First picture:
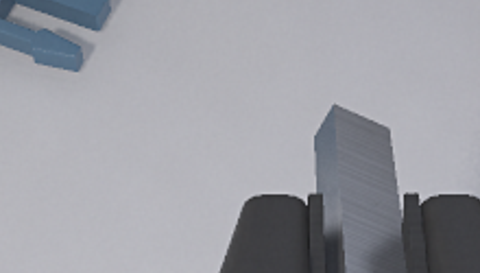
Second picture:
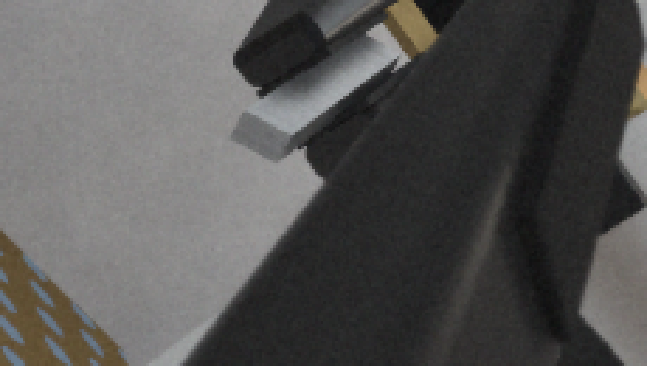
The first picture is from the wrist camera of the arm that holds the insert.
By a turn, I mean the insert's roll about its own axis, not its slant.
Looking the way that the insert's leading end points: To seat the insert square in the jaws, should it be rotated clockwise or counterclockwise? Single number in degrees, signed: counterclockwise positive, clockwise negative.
26
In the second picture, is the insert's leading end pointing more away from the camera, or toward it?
Toward
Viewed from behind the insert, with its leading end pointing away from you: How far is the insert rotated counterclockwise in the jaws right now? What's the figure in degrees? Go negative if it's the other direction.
-26
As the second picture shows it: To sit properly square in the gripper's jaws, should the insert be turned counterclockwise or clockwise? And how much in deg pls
Clockwise, 26 deg
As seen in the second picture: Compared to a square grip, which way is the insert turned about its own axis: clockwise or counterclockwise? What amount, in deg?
Counterclockwise, 26 deg
